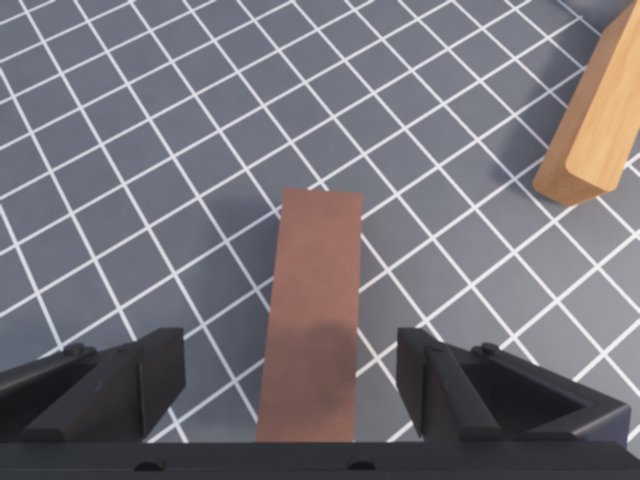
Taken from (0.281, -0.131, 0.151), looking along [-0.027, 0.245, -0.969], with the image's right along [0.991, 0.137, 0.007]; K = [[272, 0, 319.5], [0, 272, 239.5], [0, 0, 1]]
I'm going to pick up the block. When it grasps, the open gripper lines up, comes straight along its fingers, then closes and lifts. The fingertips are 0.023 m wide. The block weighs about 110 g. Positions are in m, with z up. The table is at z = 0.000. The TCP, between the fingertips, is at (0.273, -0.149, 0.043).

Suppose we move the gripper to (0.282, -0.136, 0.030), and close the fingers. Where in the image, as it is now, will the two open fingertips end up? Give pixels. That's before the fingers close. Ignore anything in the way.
(226, 323) and (409, 323)

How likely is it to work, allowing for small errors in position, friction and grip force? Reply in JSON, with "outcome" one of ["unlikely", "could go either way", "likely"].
{"outcome": "likely"}
